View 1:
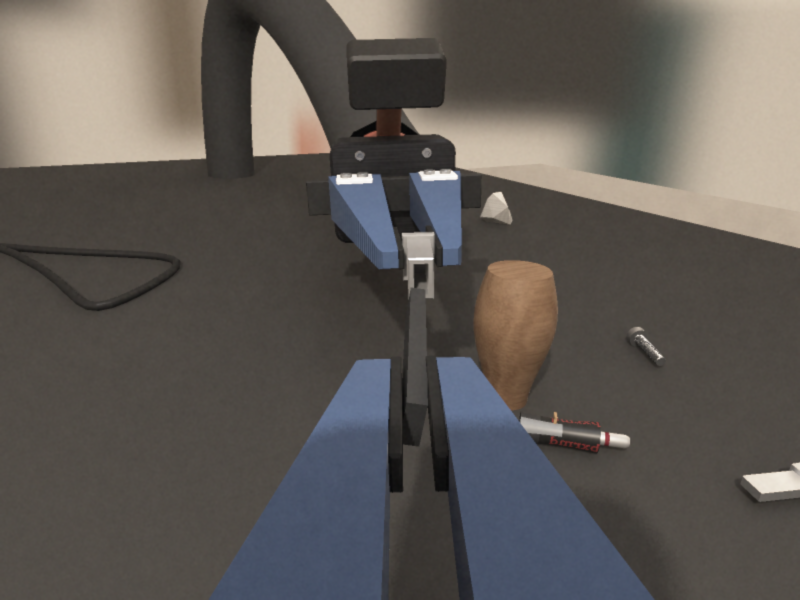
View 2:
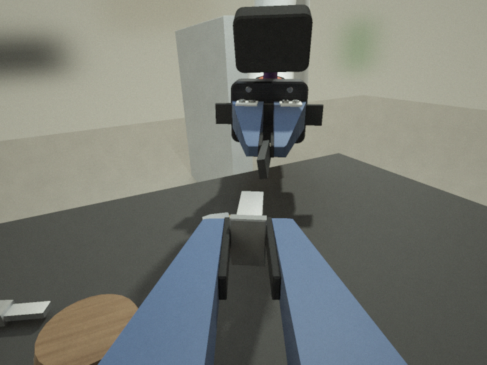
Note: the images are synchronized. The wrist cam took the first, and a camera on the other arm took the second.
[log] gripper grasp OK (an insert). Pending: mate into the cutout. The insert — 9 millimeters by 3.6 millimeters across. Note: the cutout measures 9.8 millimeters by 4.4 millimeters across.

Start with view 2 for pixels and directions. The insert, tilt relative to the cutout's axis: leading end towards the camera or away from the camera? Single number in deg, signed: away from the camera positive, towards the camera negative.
-3.8

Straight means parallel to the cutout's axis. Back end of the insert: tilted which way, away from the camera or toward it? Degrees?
Away from the camera, 3.8°

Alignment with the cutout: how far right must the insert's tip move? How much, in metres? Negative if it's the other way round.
-0.0022

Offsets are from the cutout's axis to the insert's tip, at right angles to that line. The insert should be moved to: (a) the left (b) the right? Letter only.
a

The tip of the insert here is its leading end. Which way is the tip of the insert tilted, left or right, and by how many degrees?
Left, 2.5 degrees

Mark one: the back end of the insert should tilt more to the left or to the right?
left

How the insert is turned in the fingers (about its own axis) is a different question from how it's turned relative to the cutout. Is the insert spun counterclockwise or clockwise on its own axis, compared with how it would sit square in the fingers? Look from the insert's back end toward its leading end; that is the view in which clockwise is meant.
clockwise

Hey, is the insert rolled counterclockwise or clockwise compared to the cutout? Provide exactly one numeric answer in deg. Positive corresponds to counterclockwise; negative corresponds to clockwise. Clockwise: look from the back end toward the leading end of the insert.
-9.9

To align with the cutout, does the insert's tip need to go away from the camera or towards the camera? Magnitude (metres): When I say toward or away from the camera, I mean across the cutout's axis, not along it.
0.0044 m away
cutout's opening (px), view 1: (421, 279)
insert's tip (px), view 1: (415, 304)
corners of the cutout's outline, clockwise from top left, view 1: (413, 264), (428, 263), (428, 294), (414, 294)
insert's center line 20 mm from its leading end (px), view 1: (414, 347)
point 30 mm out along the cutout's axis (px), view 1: (425, 320)
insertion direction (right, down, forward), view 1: [0.00, -0.38, 0.93]
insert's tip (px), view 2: (262, 169)
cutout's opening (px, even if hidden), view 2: (252, 207)
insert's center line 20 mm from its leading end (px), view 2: (264, 158)
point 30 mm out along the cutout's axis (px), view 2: (256, 177)
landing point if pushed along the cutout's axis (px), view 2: (259, 197)
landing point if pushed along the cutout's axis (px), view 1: (412, 266)

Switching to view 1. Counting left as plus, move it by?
-2.2 mm

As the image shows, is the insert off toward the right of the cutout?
No
